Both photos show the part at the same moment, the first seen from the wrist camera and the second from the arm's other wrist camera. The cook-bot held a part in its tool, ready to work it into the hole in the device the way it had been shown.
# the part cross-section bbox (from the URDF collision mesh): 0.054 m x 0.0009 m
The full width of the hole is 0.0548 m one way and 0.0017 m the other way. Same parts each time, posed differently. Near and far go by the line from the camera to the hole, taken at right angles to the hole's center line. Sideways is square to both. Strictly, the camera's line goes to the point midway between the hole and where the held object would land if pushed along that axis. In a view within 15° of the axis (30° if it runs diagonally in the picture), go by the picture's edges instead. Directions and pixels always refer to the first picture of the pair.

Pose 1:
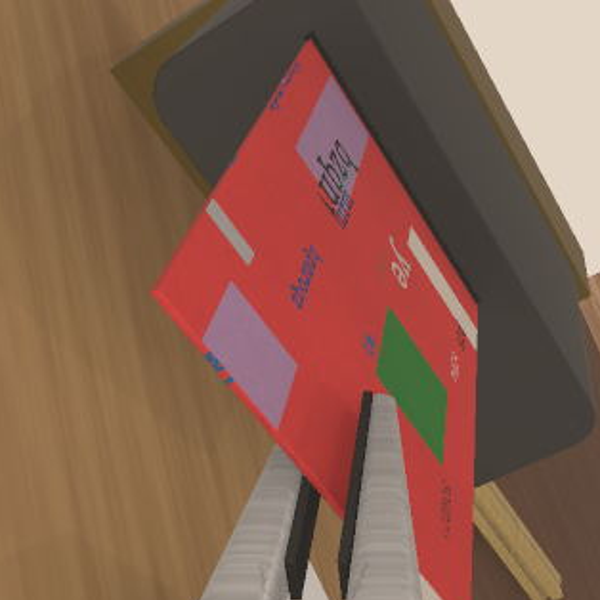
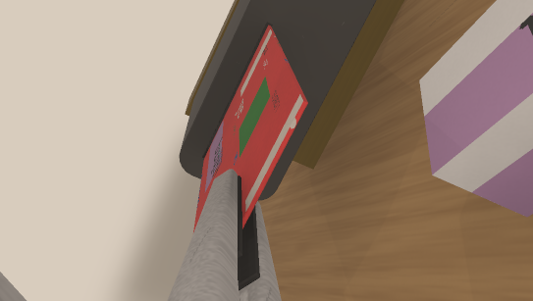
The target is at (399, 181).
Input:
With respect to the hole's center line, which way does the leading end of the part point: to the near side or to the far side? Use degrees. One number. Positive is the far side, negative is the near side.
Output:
0
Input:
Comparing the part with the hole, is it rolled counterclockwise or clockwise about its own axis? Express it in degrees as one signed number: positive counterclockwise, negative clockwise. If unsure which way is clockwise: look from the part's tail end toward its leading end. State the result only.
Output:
0
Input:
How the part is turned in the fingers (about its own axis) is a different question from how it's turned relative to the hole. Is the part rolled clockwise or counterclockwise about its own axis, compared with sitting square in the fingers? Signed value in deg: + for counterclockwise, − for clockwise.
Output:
30
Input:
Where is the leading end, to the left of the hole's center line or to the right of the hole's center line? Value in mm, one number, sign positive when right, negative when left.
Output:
0.0
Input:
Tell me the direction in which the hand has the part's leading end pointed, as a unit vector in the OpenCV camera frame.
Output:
[0.02, -0.60, 0.80]
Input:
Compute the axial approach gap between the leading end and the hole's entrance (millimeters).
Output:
1.2 mm

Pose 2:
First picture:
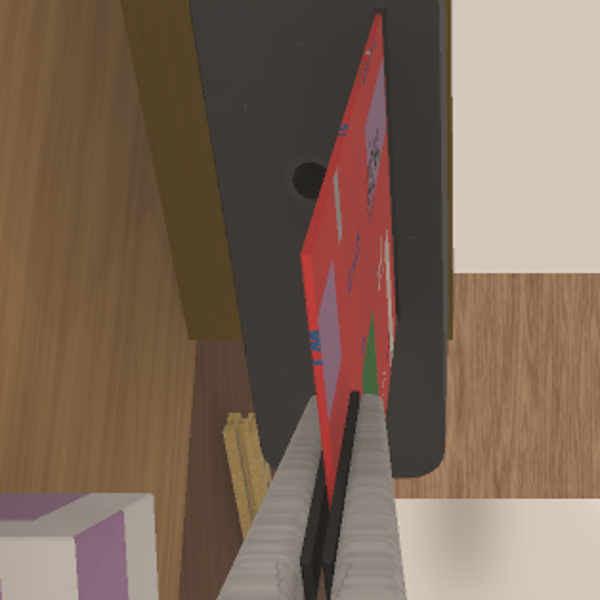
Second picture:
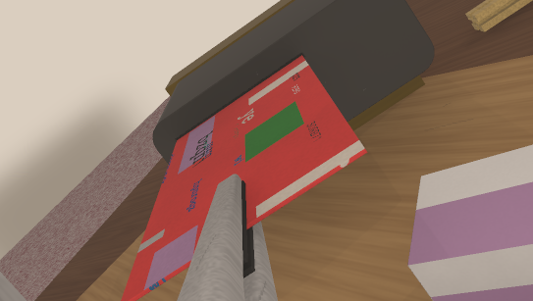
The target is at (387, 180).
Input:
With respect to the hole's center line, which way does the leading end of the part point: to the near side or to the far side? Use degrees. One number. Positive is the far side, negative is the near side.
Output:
0
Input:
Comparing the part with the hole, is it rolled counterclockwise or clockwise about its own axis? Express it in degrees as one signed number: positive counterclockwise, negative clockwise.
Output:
0
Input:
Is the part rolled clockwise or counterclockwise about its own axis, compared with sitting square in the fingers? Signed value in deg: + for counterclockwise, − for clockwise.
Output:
0
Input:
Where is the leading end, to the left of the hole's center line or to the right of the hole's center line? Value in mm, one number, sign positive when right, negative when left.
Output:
0.0
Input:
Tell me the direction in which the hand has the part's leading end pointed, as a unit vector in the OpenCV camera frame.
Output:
[0.00, -0.61, 0.79]
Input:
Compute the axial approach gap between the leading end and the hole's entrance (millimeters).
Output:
0.9 mm

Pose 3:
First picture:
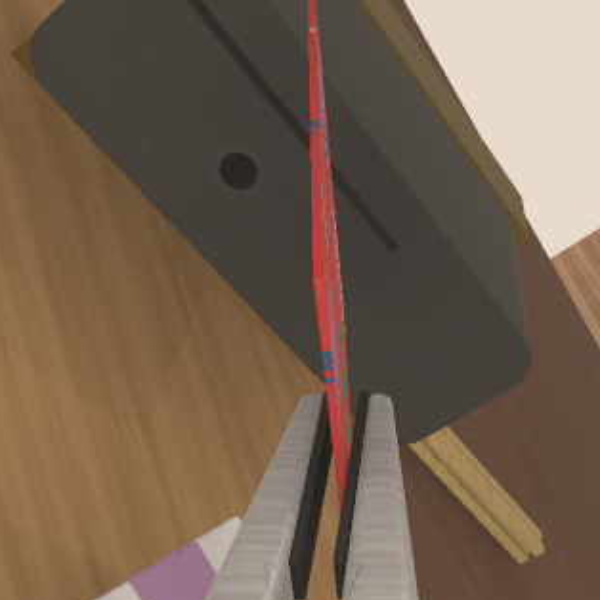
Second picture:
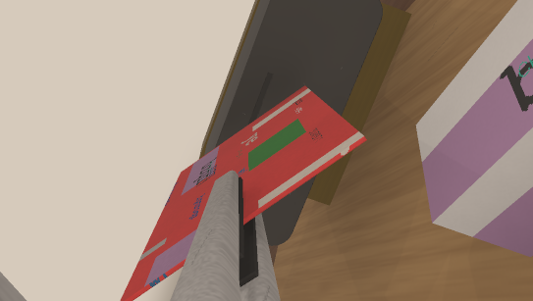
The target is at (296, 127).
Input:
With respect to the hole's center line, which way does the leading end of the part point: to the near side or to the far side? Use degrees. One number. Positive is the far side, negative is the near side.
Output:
-1
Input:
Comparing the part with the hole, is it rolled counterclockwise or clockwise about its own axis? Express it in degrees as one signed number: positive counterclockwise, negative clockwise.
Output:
-35
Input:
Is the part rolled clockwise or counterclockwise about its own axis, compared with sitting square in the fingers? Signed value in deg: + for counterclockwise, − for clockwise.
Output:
0
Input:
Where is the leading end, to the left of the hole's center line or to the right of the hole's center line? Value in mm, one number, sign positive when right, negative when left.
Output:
6.0
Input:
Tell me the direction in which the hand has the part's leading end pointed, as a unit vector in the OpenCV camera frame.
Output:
[-0.13, -0.66, 0.74]
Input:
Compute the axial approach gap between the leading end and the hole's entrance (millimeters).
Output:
3.7 mm
